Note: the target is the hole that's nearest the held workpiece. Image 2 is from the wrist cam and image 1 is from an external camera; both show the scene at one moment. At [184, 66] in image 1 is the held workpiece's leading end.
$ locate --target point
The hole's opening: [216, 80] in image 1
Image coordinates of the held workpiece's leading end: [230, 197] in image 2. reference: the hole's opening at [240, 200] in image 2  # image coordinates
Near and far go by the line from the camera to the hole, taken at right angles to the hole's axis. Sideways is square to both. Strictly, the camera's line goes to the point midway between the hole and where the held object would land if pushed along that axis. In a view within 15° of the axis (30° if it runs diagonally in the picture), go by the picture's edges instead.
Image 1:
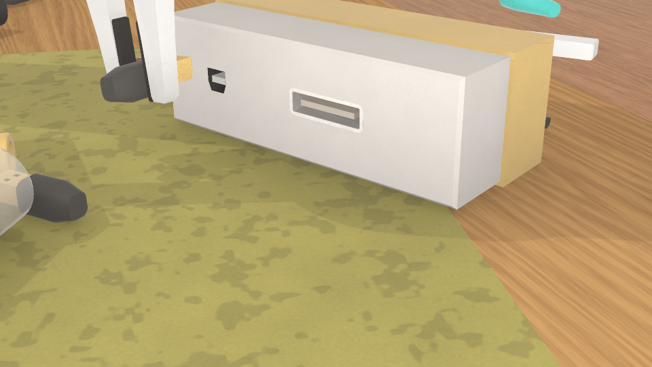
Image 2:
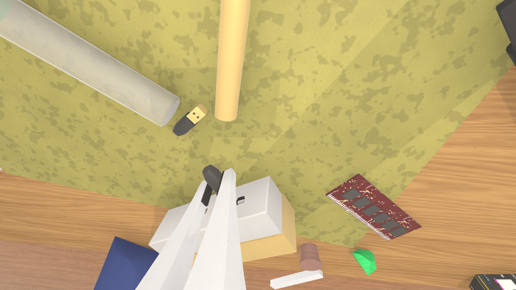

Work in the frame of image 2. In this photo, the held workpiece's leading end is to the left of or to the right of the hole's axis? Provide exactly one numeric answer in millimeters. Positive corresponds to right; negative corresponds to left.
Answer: -4.2
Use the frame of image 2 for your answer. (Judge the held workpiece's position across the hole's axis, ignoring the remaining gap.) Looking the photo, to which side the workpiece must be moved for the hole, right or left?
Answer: Right
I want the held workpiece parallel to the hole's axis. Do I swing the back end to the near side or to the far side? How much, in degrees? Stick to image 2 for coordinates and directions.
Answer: 0 degrees
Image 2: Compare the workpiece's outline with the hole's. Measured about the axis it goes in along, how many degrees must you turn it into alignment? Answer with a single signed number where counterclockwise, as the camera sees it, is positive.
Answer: -6 degrees
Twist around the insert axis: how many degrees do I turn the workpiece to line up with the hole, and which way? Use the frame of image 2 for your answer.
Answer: 6°, clockwise
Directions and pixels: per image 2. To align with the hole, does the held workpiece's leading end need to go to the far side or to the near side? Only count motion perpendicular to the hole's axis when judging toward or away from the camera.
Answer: Far side
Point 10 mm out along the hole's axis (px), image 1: [194, 87]
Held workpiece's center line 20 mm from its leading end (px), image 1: [135, 81]
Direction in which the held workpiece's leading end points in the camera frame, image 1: [0.64, -0.32, 0.70]
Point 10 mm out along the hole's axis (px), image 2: [233, 192]
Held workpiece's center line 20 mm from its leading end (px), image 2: [215, 178]
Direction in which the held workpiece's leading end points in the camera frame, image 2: [0.48, 0.76, 0.43]
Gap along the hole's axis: 12.8 mm
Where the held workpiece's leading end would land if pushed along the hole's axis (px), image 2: [239, 207]
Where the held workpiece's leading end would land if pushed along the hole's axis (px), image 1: [213, 58]
